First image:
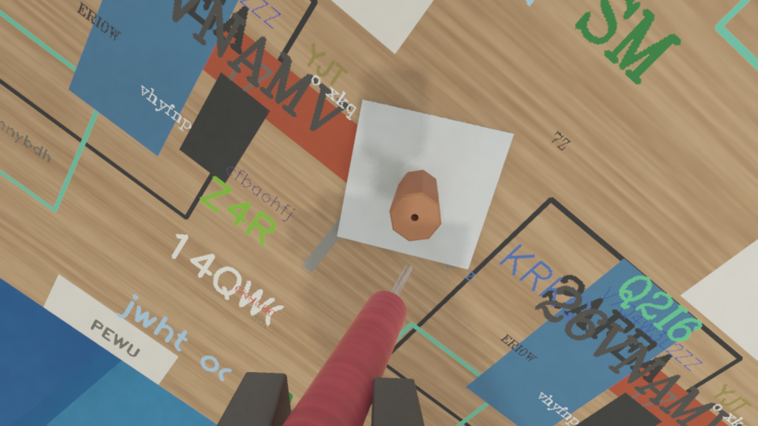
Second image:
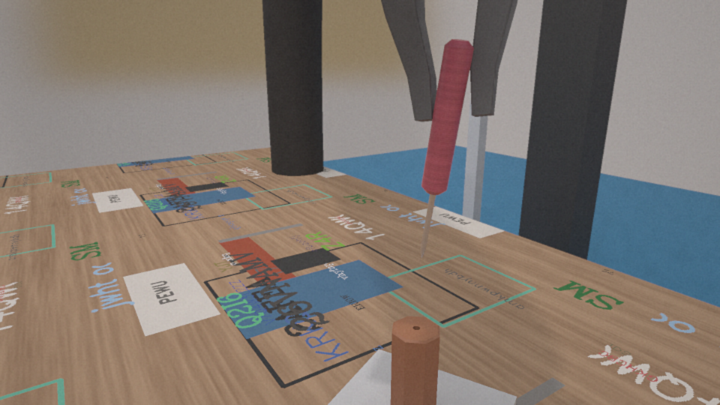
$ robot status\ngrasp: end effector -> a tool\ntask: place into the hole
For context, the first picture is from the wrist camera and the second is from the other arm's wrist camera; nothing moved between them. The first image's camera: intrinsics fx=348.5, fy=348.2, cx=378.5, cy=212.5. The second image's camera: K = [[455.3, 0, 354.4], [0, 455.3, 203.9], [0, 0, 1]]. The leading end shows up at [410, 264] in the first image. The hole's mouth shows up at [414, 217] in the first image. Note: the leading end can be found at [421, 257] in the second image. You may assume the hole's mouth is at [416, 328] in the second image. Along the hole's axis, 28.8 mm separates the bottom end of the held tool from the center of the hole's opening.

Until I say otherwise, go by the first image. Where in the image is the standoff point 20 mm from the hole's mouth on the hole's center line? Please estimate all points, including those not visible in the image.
[412, 237]
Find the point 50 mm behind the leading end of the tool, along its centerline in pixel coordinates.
[358, 363]
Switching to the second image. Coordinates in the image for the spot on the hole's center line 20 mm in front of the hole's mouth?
[418, 283]
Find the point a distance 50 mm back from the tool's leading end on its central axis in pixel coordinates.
[443, 135]
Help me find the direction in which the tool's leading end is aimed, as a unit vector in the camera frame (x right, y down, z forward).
[-0.09, 0.90, 0.43]
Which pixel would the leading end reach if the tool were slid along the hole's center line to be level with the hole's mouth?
[419, 321]
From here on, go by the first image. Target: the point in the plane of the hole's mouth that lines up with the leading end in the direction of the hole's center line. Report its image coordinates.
[414, 230]
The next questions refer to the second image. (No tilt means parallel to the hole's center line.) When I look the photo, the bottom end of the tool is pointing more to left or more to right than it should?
left
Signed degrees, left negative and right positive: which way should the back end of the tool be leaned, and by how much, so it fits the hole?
-6.6°
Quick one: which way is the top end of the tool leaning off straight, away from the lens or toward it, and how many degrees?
Toward the lens, 7.4°
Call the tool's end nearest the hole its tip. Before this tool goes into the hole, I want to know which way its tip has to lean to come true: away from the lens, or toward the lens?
Toward the lens
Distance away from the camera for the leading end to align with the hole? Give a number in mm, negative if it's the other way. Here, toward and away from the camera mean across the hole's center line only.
-5.2
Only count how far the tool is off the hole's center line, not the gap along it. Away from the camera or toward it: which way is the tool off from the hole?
away
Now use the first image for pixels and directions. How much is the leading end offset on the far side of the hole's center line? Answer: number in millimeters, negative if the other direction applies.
+5.3
